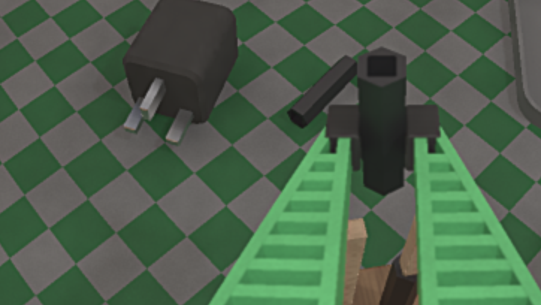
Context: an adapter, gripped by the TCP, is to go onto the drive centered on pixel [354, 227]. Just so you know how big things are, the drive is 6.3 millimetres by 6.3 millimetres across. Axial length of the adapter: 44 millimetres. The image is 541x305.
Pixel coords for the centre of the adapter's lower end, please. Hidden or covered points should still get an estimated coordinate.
[384, 177]
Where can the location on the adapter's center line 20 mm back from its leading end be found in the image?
[383, 132]
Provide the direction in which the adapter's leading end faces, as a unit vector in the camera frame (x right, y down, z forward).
[0.00, 0.64, 0.77]
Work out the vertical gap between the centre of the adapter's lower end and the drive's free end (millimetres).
18.2
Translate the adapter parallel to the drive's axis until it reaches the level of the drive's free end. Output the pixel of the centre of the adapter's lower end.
[376, 209]
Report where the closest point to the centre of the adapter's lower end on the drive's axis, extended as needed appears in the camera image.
[360, 196]
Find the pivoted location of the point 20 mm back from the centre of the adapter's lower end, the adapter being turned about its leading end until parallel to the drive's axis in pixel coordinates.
[393, 136]
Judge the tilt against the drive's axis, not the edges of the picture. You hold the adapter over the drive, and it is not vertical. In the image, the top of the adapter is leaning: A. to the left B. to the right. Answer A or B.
A
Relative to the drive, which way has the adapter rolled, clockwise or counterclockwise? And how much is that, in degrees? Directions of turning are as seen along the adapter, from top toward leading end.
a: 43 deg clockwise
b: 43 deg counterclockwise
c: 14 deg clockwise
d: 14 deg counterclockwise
c
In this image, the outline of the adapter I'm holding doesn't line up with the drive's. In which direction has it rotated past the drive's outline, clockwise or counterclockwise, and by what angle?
Clockwise, 14°.
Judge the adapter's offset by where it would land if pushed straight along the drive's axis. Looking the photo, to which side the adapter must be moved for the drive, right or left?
Left
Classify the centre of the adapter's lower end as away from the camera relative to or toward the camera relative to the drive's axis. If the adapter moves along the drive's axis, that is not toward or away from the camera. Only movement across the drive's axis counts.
away
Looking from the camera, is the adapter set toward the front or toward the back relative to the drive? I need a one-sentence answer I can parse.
It is set toward the back.
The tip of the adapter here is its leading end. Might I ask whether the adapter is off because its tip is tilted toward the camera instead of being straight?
Yes
